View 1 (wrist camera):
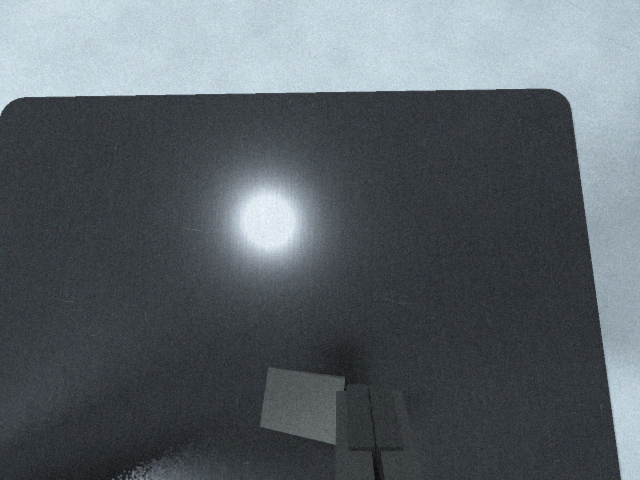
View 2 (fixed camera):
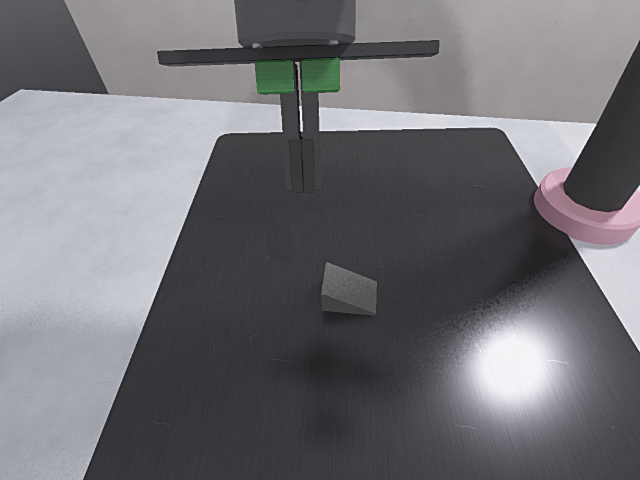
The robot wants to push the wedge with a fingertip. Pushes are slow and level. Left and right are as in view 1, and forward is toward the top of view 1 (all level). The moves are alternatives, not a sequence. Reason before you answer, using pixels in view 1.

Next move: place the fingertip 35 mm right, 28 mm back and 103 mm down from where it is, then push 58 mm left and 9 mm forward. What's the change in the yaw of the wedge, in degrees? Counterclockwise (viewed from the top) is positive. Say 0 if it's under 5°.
Center of mass: [312, 404]
Path: [430, 446] to [311, 427]
Looking along the push, its line passes 10 mm left of the center of mass.
Pushing on the left turns it clockwise.
Answer: -29

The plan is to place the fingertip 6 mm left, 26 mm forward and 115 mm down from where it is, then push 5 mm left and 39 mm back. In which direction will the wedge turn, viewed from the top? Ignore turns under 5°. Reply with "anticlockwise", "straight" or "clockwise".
Center of mass: [312, 404]
Path: [345, 335] to [337, 410]
Looking along the push, its line passes 13 mm left of the center of mass.
Pushing on the left turns it clockwise.
Answer: clockwise

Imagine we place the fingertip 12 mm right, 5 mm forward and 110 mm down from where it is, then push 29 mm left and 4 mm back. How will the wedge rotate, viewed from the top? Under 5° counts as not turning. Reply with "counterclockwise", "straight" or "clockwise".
Center of mass: [312, 404]
Path: [379, 376] to [324, 384]
Looking along the push, its line passes 9 mm right of the center of mass.
Pushing on the right turns it counterclockwise.
Answer: counterclockwise
